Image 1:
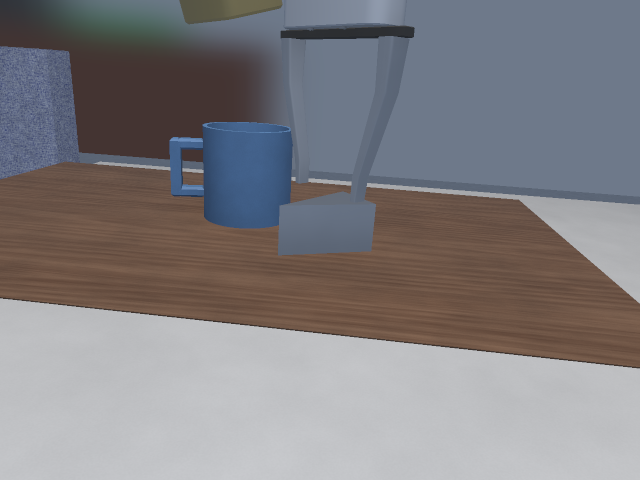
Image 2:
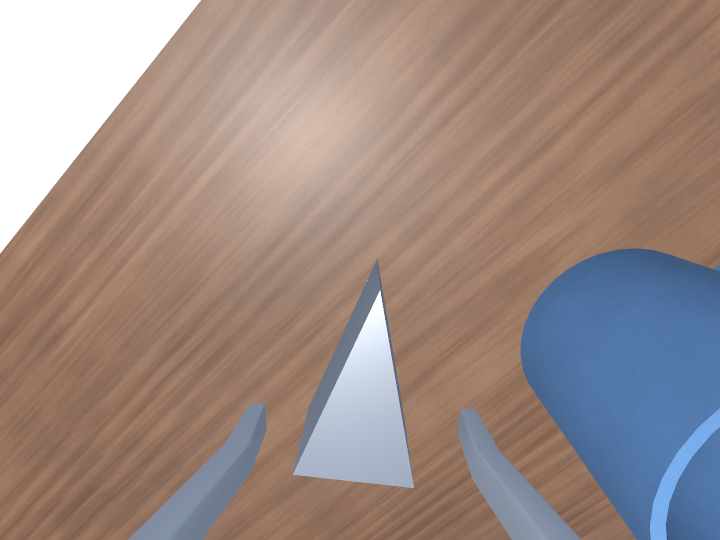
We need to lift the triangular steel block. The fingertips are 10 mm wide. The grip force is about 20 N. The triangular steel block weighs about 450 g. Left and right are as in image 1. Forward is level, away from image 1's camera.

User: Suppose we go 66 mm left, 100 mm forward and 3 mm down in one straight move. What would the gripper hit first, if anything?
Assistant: The mug
